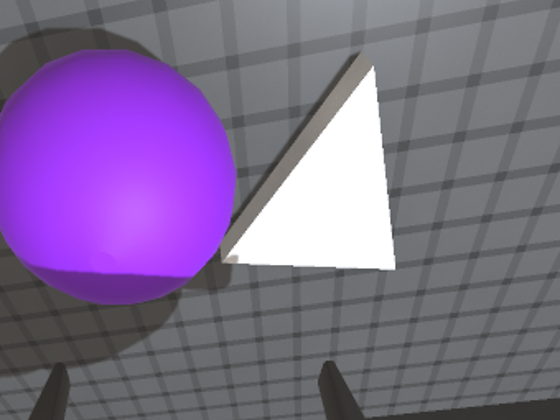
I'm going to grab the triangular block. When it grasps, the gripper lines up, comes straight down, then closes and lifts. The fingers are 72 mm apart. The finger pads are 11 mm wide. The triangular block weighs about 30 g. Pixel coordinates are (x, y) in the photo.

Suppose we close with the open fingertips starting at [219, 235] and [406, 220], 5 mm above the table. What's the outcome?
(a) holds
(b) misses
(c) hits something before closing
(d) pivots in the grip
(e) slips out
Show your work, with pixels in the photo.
Way in: clear.
The fingers overlap it by 8 mm from their tips.
Width at the pads: 62 mm
Once gripped, the pads press on it about 25° from head-on.
Weight: about 30 g
Center of mass: [322, 203], 13 mm horizontally from the middle of where it's gripped
The pads can hold that.
Answer: a
